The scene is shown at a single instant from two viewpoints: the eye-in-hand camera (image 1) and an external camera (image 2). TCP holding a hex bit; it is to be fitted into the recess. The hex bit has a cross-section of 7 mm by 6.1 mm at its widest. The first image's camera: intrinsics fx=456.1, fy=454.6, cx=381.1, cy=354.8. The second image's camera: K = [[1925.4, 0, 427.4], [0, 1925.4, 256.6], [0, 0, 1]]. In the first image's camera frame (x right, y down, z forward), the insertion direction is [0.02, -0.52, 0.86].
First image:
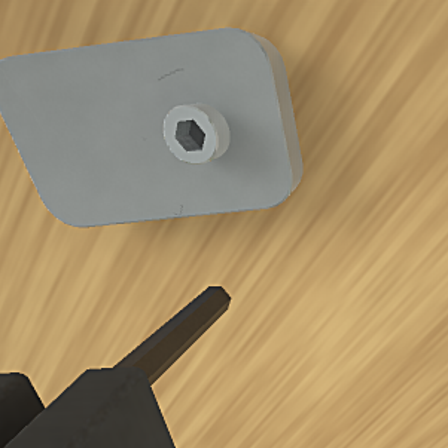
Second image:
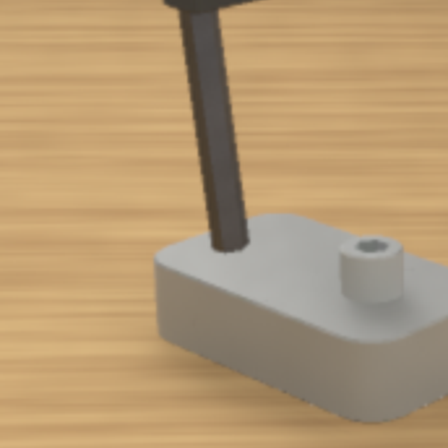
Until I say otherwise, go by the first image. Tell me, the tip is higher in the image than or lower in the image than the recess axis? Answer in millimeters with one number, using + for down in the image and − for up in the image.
36

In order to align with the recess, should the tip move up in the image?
yes

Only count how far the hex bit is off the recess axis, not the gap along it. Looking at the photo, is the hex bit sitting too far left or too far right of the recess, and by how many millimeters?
Too far right, 3 mm

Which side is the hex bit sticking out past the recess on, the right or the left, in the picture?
right
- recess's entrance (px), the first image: (190, 136)
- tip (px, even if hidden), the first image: (219, 297)
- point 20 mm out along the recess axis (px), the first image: (150, 146)
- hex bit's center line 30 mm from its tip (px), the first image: (149, 361)
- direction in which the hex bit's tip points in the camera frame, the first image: [0.16, -0.52, 0.84]
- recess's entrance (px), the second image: (371, 246)
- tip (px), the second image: (231, 248)
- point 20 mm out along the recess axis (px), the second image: (370, 149)
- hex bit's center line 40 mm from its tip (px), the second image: (200, 30)
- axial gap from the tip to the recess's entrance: 10 mm
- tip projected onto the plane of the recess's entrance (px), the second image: (233, 298)
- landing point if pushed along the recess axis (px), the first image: (231, 282)

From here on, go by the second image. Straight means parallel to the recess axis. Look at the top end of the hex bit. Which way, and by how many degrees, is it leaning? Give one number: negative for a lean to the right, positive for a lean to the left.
+5.6°

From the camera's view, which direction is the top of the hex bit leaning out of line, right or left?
Left

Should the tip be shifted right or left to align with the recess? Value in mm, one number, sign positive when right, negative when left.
26
